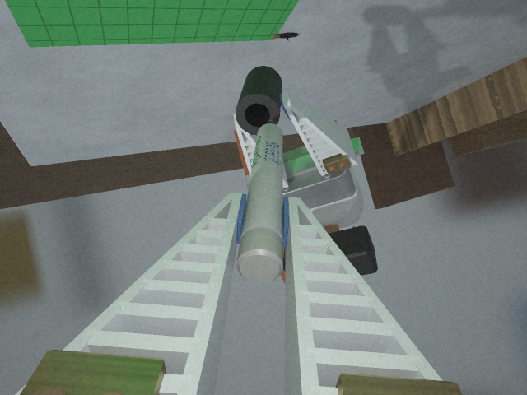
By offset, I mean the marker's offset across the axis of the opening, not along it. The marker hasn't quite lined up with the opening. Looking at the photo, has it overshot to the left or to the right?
It has overshot to the right.

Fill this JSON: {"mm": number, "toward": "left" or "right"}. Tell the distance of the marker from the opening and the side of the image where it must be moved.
{"mm": 7.6, "toward": "left"}

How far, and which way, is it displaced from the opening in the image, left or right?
7.6 mm right

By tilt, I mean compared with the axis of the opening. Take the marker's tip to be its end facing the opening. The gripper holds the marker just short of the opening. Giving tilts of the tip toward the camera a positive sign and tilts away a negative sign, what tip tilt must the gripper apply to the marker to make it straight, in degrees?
+6°

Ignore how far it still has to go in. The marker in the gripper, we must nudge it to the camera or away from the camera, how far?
To the camera, 1.2 mm.
